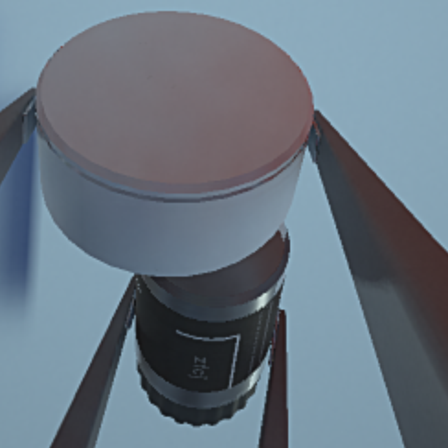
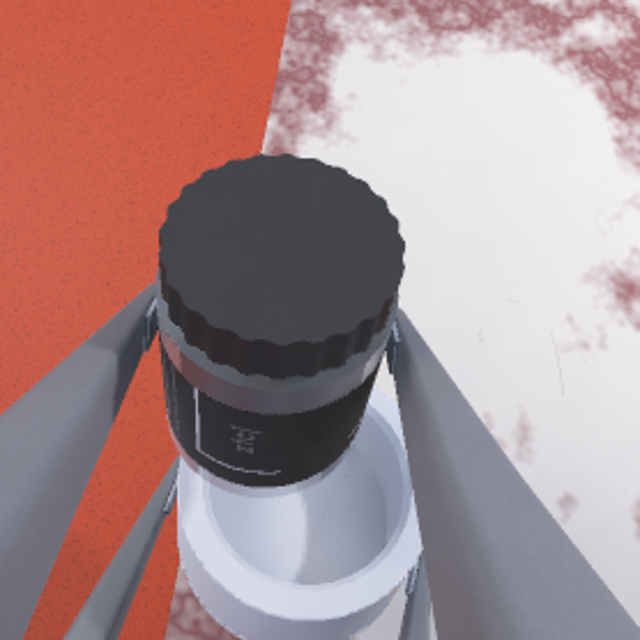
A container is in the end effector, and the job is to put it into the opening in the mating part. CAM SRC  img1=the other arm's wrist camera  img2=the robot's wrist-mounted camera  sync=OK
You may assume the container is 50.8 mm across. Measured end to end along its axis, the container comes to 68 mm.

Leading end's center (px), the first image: (215, 231)
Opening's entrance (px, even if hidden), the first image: (172, 161)
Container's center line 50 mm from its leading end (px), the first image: (203, 326)
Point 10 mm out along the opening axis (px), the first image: (170, 184)
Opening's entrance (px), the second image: (309, 474)
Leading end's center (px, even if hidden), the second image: (265, 402)
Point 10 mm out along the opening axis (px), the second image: (313, 458)
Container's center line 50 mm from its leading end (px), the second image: (278, 292)
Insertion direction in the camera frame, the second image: [-0.17, 0.73, 0.67]
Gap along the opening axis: 30.9 mm
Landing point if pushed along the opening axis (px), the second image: (256, 456)
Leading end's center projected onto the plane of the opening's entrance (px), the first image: (225, 164)

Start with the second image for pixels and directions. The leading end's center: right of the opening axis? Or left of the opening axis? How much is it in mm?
Left, 16.3 mm

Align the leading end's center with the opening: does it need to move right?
Yes

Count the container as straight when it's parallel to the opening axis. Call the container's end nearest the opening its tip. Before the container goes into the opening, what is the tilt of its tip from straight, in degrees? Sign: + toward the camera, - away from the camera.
-3°

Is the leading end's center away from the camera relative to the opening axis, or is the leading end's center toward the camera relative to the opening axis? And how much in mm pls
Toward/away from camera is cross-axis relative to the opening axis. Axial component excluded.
Away, 1.7 mm

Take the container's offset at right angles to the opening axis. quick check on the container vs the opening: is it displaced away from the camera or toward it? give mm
away from the camera, 1.7 mm

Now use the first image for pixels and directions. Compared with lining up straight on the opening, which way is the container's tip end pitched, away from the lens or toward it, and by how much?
Away from the lens, 3°

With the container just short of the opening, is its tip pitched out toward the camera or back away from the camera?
Back away from the camera
